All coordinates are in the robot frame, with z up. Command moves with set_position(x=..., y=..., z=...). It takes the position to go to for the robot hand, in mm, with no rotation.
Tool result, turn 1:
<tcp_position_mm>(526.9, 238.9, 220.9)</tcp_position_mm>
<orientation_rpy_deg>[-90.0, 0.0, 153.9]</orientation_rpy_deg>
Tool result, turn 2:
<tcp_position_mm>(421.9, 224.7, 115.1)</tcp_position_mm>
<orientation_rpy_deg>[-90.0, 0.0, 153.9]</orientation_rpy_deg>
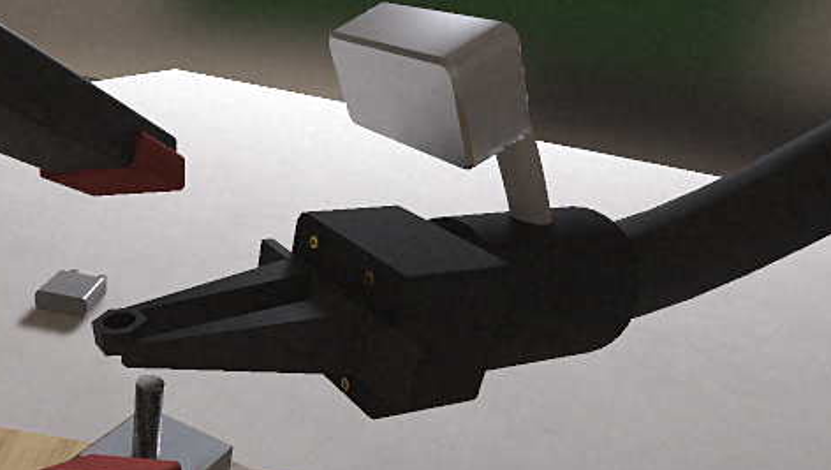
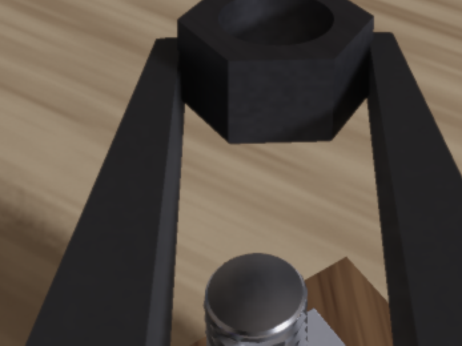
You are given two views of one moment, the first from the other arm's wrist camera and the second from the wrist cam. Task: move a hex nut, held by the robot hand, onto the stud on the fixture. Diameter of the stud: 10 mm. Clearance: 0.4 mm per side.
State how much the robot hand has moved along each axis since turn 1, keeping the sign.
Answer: (-105.0, -14.2, -105.8)
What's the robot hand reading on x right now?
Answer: 421.9 mm
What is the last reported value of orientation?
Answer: [-90.0, 0.0, 153.9]
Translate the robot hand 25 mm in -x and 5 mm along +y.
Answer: set_position(x=396.9, y=229.7, z=115.1)
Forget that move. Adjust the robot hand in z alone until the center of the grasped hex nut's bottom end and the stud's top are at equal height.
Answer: set_position(x=421.9, y=224.7, z=99.8)
